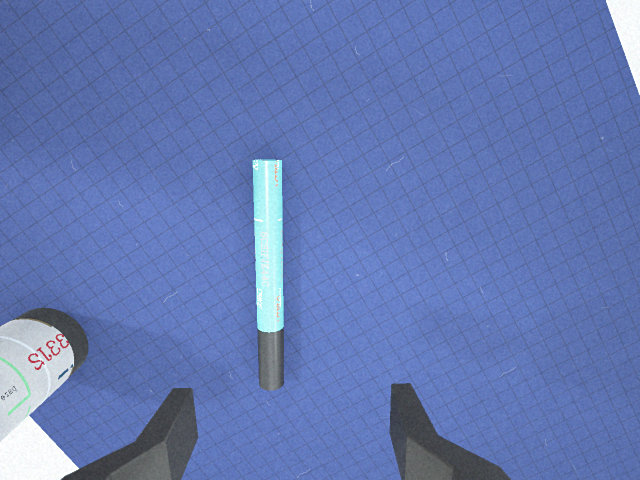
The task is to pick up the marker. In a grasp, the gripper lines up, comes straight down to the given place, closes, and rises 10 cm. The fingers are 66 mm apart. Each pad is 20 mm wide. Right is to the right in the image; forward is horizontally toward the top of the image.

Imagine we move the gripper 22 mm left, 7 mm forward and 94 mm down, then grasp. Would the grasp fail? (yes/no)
yes

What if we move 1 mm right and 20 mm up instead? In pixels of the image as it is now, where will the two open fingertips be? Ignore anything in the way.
(176, 463) and (406, 458)

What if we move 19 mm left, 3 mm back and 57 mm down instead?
(194, 337) and (329, 335)

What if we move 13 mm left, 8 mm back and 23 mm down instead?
(183, 392) and (347, 388)

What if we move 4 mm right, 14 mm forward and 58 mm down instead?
(239, 305) and (376, 302)

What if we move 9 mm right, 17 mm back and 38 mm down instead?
(246, 386) and (393, 383)

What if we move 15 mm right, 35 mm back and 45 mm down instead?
(261, 410) and (399, 407)

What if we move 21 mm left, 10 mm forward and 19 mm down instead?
(153, 357) and (326, 353)

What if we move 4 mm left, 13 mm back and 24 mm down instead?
(207, 398) and (367, 395)
